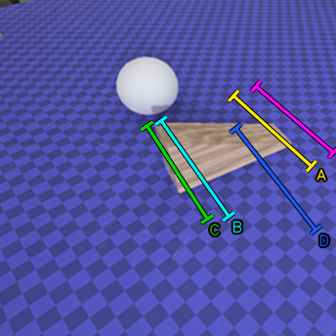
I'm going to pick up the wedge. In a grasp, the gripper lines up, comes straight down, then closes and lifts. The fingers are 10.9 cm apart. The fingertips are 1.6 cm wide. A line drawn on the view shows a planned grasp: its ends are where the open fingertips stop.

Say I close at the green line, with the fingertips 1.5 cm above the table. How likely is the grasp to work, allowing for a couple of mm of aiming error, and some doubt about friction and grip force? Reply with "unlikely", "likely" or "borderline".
likely
